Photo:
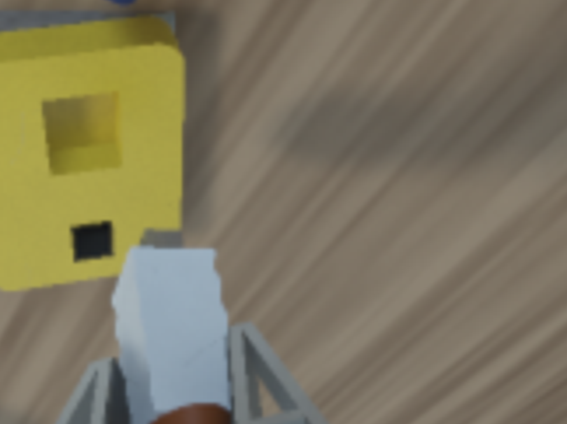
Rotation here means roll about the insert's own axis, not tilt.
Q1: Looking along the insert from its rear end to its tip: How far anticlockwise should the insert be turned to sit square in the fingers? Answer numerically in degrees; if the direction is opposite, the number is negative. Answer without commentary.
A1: 30
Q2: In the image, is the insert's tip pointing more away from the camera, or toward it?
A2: away
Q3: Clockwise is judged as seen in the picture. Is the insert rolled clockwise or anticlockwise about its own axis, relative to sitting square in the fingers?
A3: clockwise
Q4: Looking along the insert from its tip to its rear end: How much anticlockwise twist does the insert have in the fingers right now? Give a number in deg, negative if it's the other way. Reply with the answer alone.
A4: 30
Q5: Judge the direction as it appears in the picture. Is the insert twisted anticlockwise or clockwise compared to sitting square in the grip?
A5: clockwise
